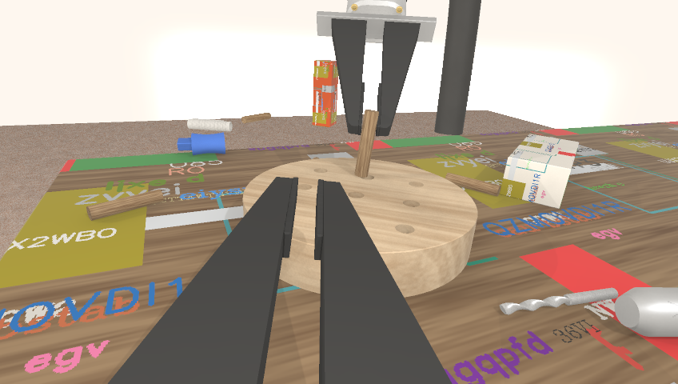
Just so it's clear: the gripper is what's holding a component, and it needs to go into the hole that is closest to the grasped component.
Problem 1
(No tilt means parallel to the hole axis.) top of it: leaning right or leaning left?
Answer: right
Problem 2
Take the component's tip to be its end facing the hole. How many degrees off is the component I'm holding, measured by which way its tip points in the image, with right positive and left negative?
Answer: -5°
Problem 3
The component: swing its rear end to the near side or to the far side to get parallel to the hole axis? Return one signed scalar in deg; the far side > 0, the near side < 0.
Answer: -3
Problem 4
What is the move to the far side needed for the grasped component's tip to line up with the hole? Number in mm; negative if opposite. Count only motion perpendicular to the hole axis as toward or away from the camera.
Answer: -1.4
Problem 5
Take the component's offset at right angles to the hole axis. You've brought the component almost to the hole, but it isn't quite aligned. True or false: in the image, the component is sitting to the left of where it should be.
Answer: True
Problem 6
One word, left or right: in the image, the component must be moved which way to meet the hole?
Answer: right
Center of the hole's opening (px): (367, 177)
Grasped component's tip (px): (361, 175)
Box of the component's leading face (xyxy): [354, 172, 367, 177]
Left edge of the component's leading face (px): (354, 174)
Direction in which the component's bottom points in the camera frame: [-0.14, 0.93, 0.34]
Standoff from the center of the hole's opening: 0.5 mm
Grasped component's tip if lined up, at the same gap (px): (367, 176)
